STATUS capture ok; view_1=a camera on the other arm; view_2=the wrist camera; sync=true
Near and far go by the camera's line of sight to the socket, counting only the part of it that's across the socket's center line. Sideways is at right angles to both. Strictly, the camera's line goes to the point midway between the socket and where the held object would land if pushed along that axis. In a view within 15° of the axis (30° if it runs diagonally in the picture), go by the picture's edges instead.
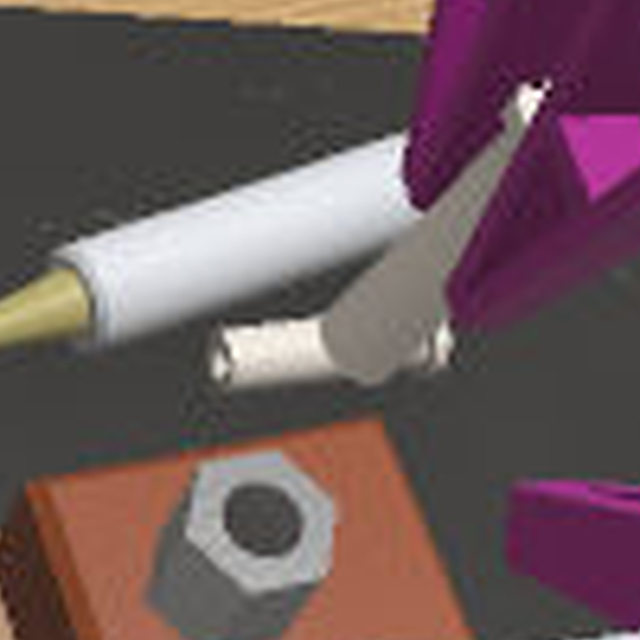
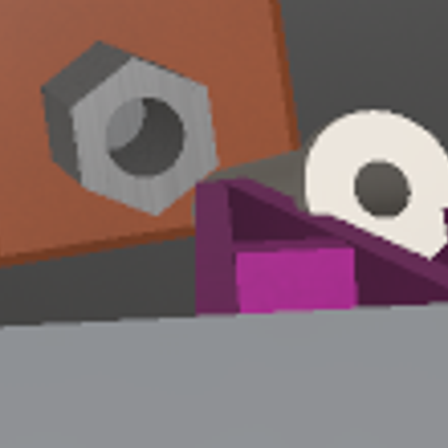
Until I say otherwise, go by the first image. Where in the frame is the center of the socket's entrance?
(263, 519)
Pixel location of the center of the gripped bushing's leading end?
(355, 347)
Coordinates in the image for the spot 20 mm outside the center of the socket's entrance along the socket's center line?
(336, 404)
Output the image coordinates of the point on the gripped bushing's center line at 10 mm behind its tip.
(426, 278)
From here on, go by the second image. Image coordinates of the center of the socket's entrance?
(144, 137)
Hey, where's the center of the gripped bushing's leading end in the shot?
(237, 214)
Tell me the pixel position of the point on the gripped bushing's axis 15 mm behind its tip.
(303, 202)
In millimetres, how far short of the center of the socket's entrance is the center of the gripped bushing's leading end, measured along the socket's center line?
28 mm
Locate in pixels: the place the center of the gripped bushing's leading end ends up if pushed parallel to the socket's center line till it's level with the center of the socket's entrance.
(139, 147)
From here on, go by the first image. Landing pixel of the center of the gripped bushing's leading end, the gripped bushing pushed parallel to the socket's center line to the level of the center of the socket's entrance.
(251, 514)
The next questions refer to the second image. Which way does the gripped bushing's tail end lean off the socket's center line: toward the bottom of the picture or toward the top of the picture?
Up
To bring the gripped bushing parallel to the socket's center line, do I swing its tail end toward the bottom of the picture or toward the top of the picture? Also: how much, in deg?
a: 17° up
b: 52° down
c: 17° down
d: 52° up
c
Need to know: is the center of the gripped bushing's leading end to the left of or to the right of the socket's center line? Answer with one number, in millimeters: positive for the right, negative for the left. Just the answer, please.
-1
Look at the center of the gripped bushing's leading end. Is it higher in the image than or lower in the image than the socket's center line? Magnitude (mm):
1 mm lower
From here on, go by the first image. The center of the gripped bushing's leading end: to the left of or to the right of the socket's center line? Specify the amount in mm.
1 mm left
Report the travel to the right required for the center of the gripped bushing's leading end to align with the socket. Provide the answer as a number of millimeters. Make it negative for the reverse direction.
1
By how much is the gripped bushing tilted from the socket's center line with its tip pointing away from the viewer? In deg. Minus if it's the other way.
-12
